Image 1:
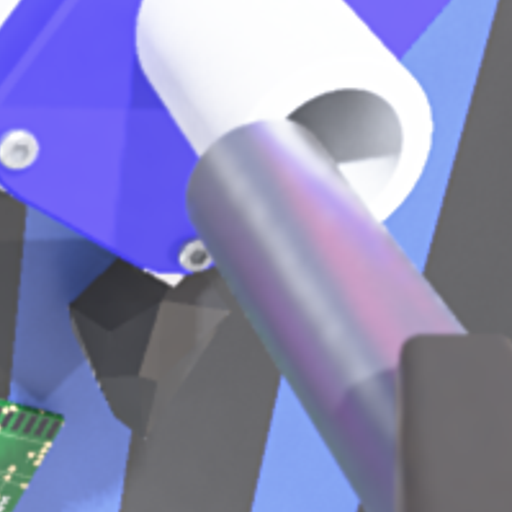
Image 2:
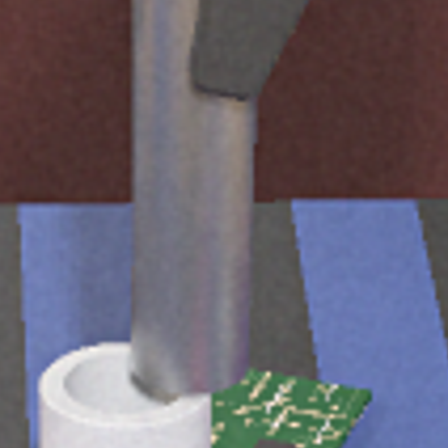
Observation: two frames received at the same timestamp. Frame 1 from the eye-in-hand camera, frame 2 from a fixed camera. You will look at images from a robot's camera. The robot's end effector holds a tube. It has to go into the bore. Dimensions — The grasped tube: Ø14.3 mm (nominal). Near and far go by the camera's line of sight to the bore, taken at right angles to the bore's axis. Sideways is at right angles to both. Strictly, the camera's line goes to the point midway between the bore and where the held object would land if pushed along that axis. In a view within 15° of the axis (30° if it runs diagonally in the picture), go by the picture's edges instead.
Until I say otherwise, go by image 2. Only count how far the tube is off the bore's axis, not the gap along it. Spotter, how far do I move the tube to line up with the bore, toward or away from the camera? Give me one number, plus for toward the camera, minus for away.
+2.4 mm

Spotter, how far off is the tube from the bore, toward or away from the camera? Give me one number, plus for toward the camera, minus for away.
-2.4 mm

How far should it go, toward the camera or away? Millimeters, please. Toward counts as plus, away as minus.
+2.4 mm

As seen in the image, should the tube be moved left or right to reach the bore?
Left

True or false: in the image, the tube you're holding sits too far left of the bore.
False

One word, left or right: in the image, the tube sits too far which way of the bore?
right
